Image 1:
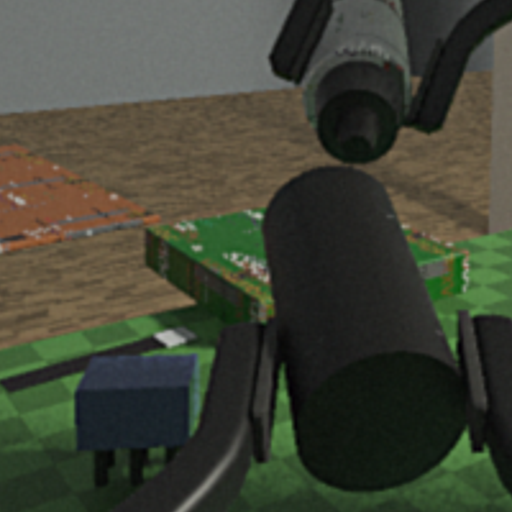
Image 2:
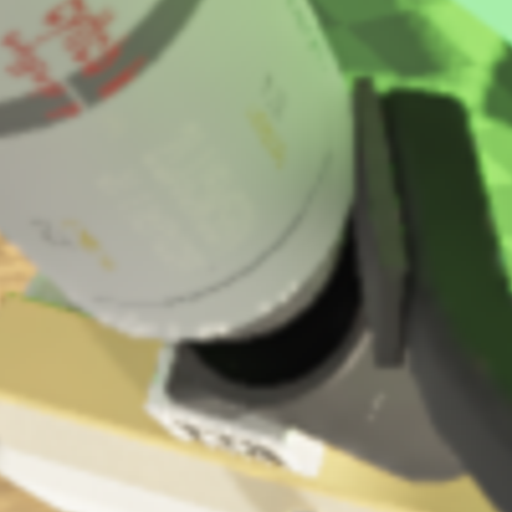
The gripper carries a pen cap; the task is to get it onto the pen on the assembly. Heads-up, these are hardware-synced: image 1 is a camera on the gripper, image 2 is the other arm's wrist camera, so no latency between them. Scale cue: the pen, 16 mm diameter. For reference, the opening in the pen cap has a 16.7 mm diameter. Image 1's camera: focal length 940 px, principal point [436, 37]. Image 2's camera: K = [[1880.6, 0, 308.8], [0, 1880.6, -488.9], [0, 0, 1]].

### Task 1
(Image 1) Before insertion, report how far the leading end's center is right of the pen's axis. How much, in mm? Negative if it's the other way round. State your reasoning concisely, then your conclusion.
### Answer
Leading end at [328, 222], pen at [357, 148]
Gap along the axis ≈ 19.5 mm
Pushed straight on, it lands at [332, 164]
Its miss has a component of 24.2 px left
Scale that way ≈ 6.07 px/mm
Offset = 24.2 / 6.07 = 4.0 mm
Final answer: -4.0

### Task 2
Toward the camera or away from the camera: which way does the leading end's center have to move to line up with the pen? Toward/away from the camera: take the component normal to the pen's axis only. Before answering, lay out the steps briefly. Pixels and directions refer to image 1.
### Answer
Image 1: leading end at [328, 222], pen at [357, 148]
Image 2: leading end at [269, 275], pen at [260, 256]
Let g be the gap along the axis, d the offset away from image 1's camera, and s the offset to the right in image 1
s ≈ -4.0 mm
In image 1 it looks 10.7 mm out along the axis: 0.42 g + 0.91 d + 0.03 s = 10.7
In image 2 it looks 1.6 mm out along the axis: 0.32 g - 0.61 d + 0.72 s = 1.6
Solving: g = 19.5 mm, d = 2.9 mm
Final answer: toward

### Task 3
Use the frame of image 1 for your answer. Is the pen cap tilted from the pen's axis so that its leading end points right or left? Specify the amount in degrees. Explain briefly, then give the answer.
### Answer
Leading end at [328, 222]
30 mm back along its center line: [366, 361]
If it were straight, that would be at [319, 350]
The difference has a component of 48.0 px right
At about 8.61 px/mm, that's 48.0 / 8.61 = 5.6 mm
Its rear end leans asin(5.6 / 30) = 11° that way, so its leading end points left
Final answer: 11 degrees left

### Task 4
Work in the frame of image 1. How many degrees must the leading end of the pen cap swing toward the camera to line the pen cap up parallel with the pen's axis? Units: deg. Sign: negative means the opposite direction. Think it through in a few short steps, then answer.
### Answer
Leading end at [328, 222]
30 mm back along its center line: [366, 361]
If it were straight, that would be at [319, 350]
The difference has a component of 13.9 px away from the camera
At about 7.28 px/mm, that's 13.9 / 7.28 = 1.9 mm
Its rear end leans asin(1.9 / 30) = 4° that way, so its leading end points toward the camera
Final answer: -4
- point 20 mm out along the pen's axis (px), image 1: [356, 206]
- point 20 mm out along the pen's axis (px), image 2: [311, 326]
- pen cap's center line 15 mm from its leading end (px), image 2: [337, 315]
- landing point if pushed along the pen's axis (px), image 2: [216, 202]

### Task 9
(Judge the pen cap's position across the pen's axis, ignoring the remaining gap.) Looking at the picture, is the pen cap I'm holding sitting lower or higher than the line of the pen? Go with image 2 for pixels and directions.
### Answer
higher

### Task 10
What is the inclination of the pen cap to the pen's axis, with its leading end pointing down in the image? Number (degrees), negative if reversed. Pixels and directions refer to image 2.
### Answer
1
